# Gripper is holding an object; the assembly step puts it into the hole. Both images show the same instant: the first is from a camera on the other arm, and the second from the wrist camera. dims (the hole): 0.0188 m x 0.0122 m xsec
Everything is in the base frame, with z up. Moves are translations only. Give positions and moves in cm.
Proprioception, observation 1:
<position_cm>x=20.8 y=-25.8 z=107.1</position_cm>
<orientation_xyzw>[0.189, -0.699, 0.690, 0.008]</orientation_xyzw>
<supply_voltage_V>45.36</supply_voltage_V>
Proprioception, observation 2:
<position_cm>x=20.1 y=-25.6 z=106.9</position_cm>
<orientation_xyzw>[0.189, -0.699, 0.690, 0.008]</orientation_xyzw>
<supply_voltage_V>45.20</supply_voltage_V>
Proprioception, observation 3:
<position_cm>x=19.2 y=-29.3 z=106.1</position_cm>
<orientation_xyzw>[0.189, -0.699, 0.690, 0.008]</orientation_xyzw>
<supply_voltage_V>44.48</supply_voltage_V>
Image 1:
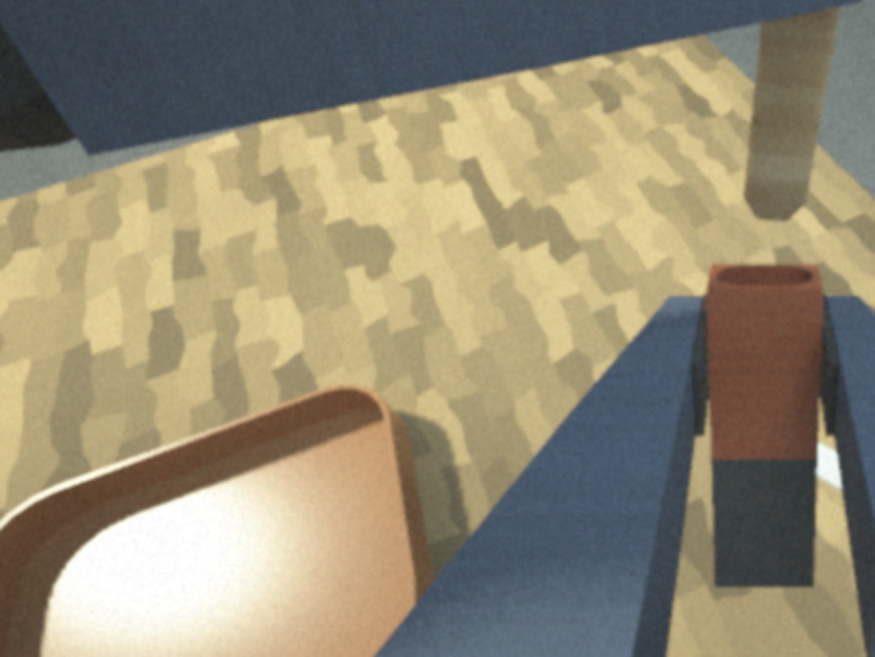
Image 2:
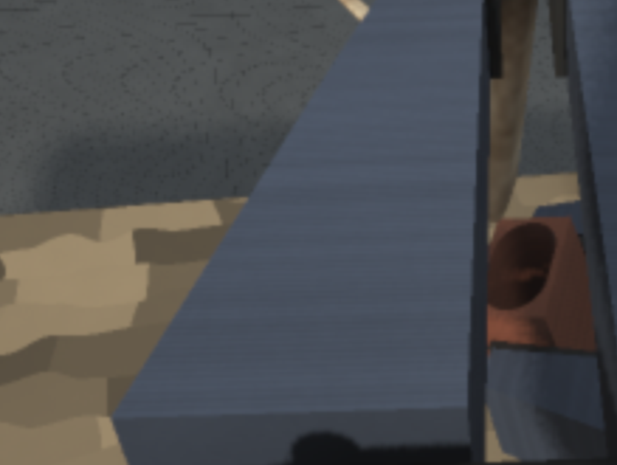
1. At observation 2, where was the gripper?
x=20.1 y=-25.6 z=106.9
